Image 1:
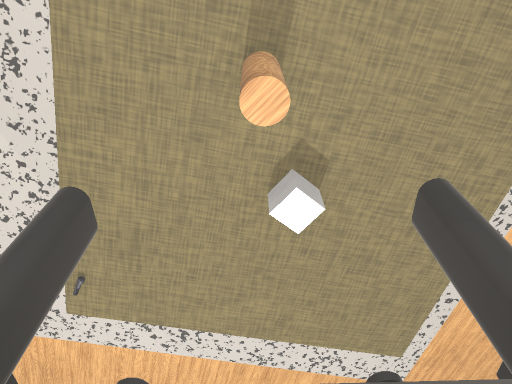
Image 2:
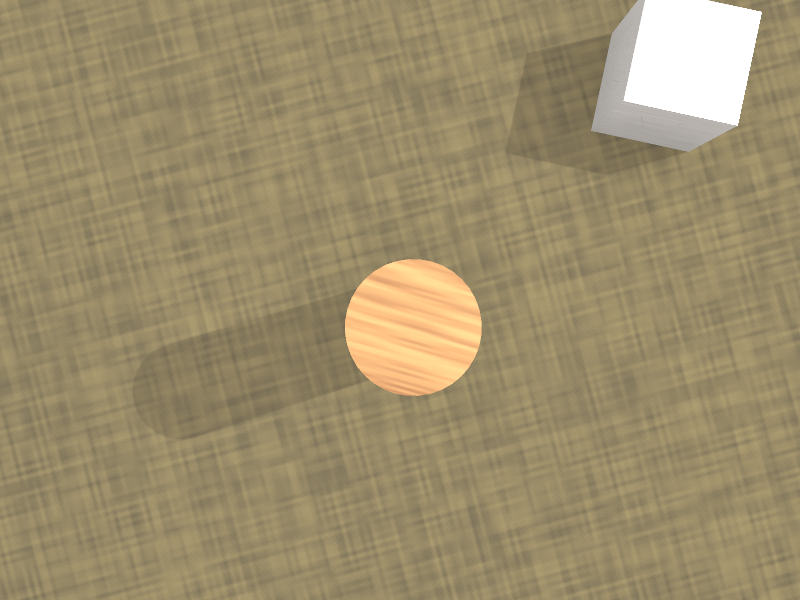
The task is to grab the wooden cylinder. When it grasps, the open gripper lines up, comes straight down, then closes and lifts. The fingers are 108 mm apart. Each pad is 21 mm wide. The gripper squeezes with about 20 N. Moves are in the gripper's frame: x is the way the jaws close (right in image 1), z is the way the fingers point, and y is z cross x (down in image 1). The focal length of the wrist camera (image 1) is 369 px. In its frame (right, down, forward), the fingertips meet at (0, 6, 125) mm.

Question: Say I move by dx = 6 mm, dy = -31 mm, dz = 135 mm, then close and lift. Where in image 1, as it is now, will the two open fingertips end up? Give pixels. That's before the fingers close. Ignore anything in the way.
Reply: (172, 47) and (349, 43)

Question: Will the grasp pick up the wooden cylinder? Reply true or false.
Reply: false
